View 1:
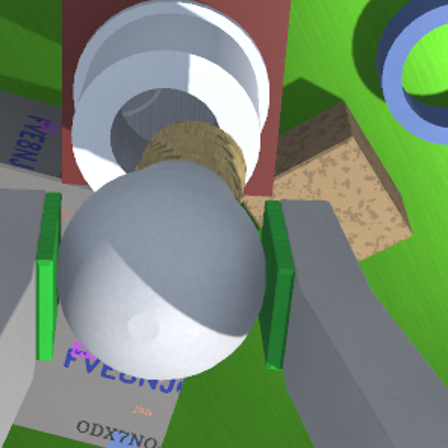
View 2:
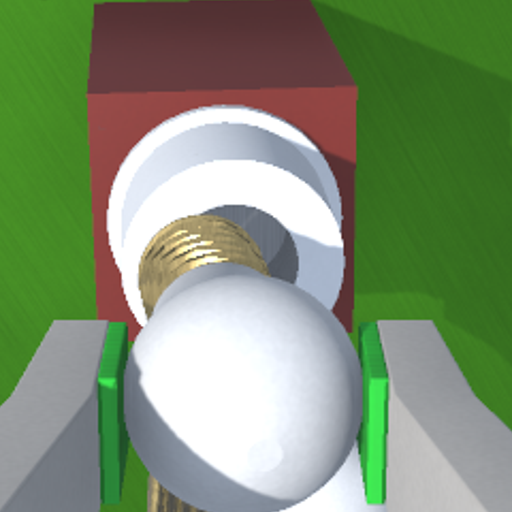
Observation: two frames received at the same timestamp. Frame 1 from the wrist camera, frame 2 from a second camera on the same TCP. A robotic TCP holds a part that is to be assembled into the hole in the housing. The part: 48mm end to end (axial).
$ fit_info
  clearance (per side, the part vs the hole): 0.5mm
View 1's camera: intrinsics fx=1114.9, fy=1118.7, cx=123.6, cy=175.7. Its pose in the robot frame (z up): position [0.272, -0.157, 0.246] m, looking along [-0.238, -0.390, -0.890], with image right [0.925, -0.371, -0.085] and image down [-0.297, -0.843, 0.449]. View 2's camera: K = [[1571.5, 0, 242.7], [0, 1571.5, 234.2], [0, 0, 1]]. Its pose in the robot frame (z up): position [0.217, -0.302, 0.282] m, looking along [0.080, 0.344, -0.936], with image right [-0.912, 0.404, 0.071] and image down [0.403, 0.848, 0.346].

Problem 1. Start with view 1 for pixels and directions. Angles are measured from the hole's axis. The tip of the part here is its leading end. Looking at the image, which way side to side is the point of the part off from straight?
Right

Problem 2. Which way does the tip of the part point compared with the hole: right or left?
Right

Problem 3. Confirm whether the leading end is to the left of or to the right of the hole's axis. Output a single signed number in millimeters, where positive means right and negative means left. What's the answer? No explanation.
5

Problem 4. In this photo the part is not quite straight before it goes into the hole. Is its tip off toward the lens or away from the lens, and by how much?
Away from the lens, 2°

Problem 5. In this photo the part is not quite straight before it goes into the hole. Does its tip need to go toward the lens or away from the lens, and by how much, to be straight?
Toward the lens, 2°

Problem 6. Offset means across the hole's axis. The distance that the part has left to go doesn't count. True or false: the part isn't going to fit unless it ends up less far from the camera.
True

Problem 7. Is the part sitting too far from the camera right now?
Yes
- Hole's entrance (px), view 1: (165, 139)
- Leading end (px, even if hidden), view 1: (193, 167)
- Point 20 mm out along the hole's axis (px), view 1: (158, 197)
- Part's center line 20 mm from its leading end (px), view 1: (176, 223)
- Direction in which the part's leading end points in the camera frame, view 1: [0.18, -0.40, 0.90]
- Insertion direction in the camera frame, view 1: [0.08, -0.45, 0.89]
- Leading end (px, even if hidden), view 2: (199, 269)
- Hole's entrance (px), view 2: (233, 266)
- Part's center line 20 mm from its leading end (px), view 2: (222, 336)
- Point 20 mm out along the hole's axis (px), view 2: (243, 324)
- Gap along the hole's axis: 6 mm
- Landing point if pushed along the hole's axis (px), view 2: (197, 254)
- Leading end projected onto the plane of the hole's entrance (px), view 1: (194, 152)
